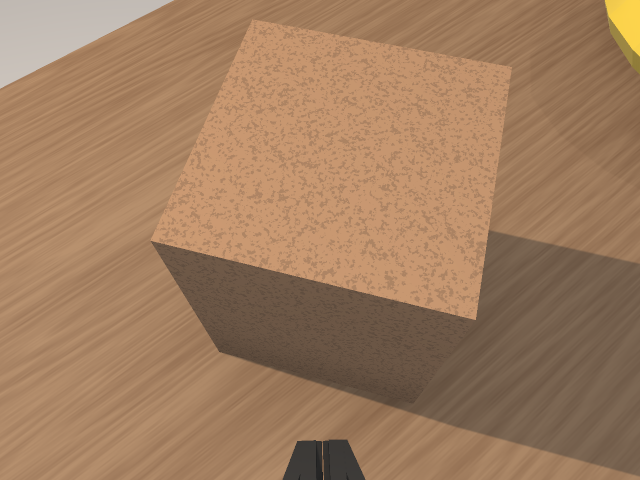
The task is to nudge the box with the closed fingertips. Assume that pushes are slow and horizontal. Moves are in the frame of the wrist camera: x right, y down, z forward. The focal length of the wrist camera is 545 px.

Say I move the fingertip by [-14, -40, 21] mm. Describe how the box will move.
It slides, and turns clockwise by about 15° (seen from above).

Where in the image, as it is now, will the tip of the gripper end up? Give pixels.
[268, 268]

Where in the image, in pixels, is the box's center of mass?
[341, 232]

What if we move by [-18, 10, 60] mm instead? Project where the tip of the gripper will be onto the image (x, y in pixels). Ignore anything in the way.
[268, 411]

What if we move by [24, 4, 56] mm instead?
[394, 397]

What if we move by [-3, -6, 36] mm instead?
[312, 382]

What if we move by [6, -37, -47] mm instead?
[365, 319]

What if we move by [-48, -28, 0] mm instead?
[113, 326]

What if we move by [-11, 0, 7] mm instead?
[276, 440]
